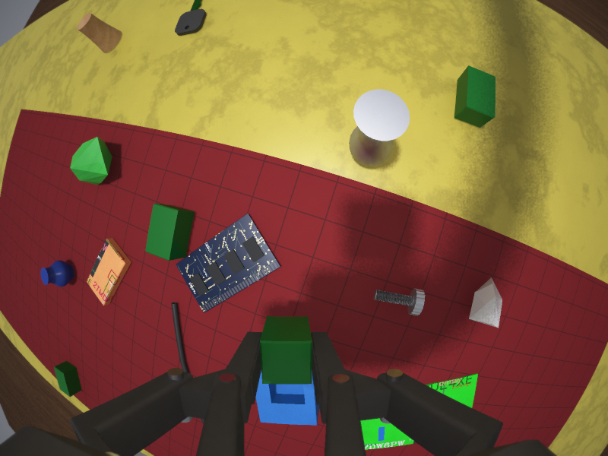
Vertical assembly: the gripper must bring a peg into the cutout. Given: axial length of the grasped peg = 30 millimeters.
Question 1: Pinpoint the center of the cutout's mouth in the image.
[286, 390]
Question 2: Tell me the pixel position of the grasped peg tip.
[287, 334]
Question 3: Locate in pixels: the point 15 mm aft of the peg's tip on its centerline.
[287, 348]
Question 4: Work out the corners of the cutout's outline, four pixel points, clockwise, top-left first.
[267, 375], [302, 376], [305, 404], [271, 403]
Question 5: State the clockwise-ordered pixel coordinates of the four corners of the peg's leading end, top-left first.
[268, 317], [306, 317], [306, 350], [269, 350]
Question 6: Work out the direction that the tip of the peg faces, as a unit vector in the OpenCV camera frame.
[-0.04, 0.00, 1.00]
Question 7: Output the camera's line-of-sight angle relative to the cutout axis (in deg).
36
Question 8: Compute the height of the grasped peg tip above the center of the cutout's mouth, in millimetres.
9.7
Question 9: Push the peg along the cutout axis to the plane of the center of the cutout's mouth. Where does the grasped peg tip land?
[291, 327]
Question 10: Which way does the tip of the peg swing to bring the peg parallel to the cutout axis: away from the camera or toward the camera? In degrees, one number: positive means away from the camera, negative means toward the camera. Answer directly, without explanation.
-4
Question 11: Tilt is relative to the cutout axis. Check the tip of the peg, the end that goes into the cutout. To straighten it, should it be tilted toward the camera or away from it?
Toward the camera
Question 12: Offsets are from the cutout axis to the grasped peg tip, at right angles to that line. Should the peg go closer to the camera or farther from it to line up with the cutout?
Farther
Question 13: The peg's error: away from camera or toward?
Toward the camera.
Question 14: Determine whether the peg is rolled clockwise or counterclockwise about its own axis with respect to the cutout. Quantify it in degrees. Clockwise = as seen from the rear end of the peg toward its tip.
4 deg clockwise
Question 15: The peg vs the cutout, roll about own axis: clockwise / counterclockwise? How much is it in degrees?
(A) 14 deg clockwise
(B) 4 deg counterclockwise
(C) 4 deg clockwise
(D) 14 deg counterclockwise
C
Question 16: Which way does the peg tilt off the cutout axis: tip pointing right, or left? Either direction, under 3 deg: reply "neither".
Left
